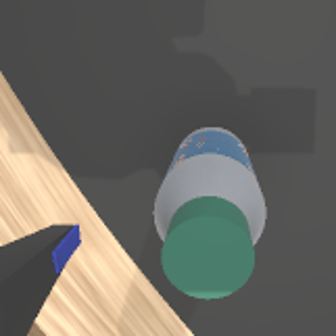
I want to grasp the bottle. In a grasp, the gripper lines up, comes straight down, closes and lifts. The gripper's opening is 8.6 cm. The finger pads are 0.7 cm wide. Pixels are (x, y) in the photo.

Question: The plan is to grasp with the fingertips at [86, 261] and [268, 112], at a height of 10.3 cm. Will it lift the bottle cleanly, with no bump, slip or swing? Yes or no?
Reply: No
